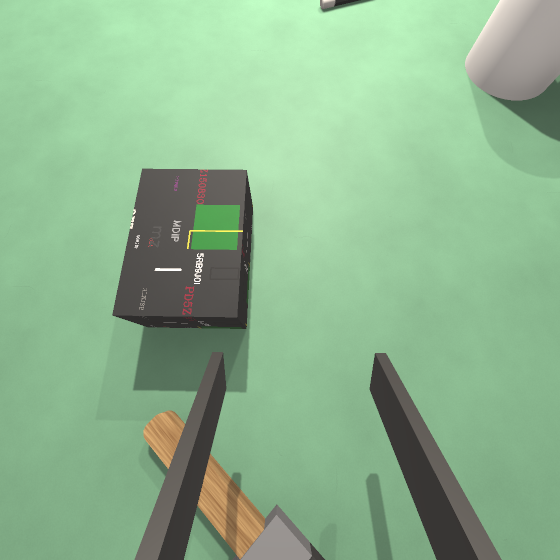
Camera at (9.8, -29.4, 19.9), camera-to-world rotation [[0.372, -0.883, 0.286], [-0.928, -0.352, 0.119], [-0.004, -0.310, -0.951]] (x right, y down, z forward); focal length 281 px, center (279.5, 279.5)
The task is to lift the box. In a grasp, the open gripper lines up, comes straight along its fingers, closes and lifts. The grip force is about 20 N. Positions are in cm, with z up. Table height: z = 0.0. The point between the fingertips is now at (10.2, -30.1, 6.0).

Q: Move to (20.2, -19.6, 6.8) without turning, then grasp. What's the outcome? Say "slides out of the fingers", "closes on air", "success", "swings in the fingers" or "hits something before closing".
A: closes on air
